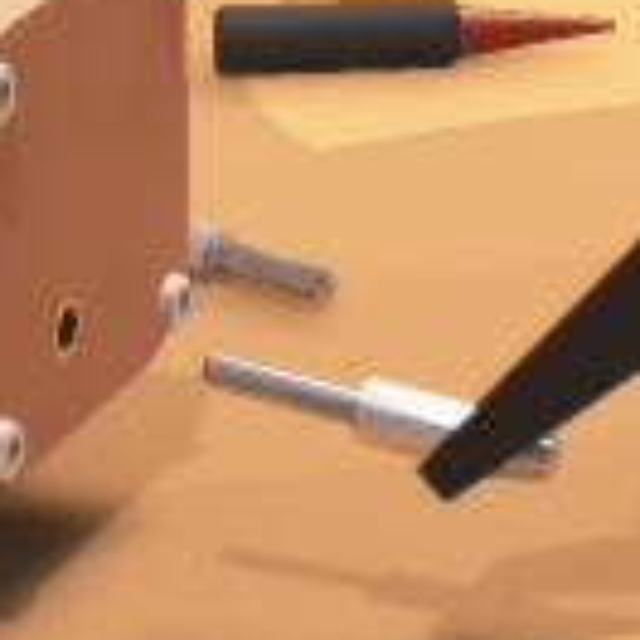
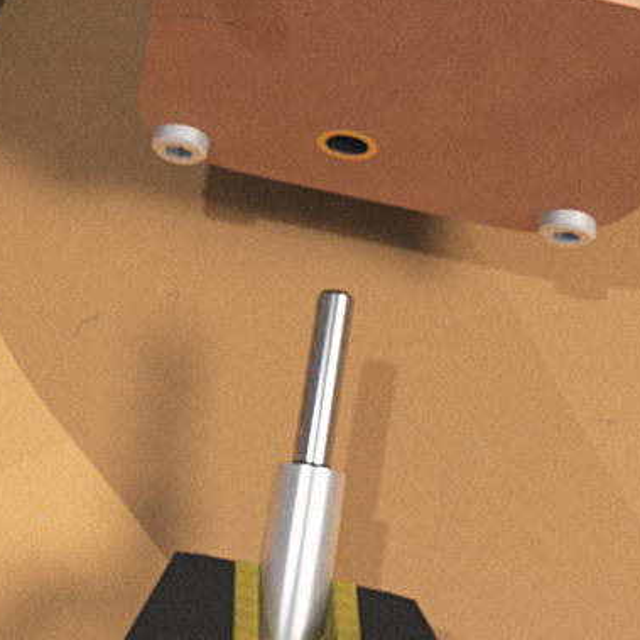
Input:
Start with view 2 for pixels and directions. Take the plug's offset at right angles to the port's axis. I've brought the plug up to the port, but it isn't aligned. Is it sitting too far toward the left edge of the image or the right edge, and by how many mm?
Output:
The right edge, 1.2 mm

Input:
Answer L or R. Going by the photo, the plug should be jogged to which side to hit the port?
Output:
L

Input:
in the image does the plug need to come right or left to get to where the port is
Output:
left

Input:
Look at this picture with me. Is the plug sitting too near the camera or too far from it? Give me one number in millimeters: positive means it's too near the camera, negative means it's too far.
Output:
-2.9 mm

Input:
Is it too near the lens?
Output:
No

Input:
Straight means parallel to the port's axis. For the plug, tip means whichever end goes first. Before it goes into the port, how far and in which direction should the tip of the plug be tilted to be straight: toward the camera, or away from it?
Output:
7° away from the camera

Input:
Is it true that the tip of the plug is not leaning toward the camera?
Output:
No
